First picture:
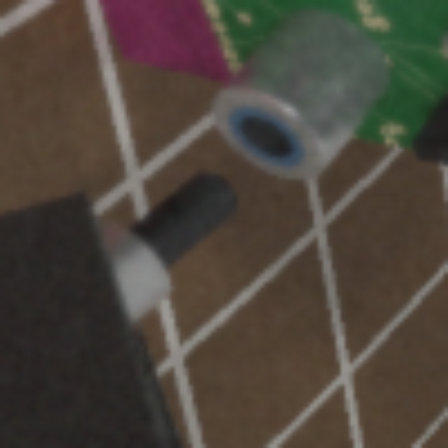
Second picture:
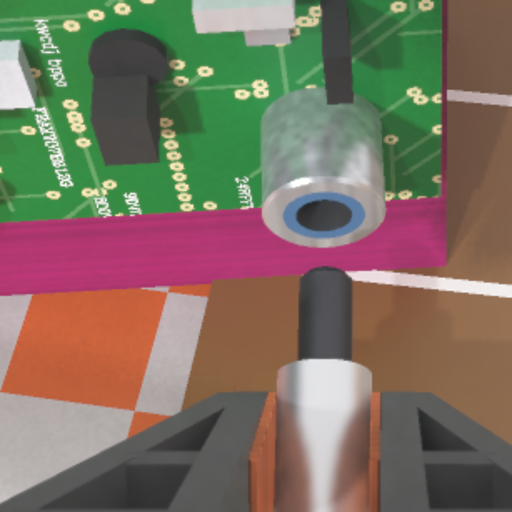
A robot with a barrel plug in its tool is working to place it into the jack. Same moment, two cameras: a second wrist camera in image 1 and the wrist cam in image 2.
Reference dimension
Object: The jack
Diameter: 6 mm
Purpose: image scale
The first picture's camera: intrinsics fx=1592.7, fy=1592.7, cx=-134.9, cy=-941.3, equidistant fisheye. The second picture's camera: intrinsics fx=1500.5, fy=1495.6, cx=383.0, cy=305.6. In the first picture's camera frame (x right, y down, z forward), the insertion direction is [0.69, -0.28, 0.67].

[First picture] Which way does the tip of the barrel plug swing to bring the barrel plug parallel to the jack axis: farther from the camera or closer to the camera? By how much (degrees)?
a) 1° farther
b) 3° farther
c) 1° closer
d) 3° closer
b

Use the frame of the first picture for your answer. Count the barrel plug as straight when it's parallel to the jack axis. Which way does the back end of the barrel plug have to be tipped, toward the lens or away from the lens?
Toward the lens

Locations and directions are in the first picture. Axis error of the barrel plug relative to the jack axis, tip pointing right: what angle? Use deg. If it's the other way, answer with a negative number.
9

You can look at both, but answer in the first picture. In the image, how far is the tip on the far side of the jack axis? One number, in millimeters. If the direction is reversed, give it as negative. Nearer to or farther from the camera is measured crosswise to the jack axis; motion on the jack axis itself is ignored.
0
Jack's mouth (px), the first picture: (266, 137)
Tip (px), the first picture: (222, 188)
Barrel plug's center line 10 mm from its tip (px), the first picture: (142, 252)
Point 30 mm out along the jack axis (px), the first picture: (64, 359)
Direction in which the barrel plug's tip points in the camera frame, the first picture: [0.79, -0.27, 0.55]
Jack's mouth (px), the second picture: (324, 215)
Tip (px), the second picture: (326, 273)
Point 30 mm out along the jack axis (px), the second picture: (332, 476)
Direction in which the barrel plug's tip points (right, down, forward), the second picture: [0.00, -0.93, 0.37]
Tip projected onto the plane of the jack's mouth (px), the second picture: (324, 215)
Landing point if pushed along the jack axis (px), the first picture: (265, 137)

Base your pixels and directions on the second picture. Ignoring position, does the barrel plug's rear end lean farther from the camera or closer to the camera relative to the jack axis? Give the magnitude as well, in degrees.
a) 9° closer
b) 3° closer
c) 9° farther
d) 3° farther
c

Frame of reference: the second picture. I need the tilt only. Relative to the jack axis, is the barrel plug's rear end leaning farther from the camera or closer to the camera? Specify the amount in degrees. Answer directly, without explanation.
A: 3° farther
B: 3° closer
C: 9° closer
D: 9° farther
D
